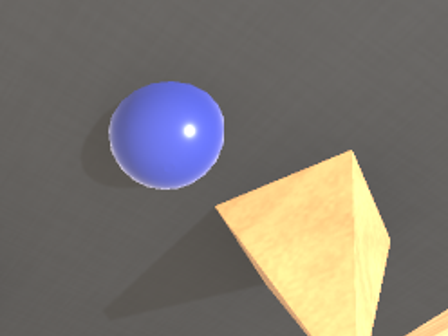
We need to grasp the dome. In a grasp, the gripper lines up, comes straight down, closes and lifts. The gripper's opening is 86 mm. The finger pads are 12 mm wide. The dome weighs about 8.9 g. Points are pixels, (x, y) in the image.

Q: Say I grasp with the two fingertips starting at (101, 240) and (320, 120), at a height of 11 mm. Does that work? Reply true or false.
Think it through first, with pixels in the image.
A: Way in: clear.
The fingers overlap it by 3 mm from their tips.
They meet a corner or a slope.
That's too steep for friction to hold.
Answer: false
